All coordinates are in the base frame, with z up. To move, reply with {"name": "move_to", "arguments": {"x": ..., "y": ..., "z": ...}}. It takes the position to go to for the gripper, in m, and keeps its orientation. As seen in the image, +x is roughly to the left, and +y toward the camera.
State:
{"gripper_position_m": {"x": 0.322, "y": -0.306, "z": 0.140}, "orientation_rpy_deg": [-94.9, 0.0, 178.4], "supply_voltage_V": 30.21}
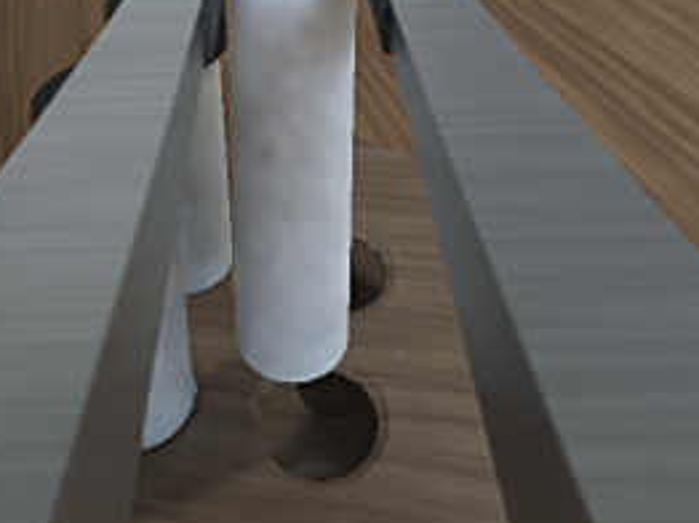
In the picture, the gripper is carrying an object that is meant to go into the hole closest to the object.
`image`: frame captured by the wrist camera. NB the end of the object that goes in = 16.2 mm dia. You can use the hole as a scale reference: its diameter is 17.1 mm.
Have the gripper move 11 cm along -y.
{"name": "move_to", "arguments": {"x": 0.322, "y": -0.416, "z": 0.140}}

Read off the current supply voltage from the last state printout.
30.21 V
